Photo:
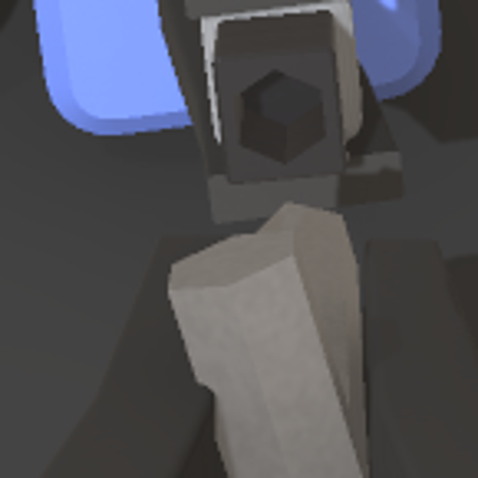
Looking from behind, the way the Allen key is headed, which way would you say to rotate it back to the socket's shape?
Clockwise.
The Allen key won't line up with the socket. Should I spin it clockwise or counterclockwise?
Spin it 10° clockwise.
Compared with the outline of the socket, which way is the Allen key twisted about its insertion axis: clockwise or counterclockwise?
It's twisted counterclockwise.
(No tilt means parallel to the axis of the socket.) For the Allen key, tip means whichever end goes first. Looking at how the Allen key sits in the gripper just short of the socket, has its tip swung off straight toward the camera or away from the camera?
Its tip has swung 4° away from the camera.
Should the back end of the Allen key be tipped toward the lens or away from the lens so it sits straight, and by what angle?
Away from the lens, 4°
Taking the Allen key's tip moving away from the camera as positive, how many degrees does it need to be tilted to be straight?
-4°
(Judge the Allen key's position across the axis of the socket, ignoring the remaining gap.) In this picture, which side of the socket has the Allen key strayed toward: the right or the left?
It has strayed toward the right.
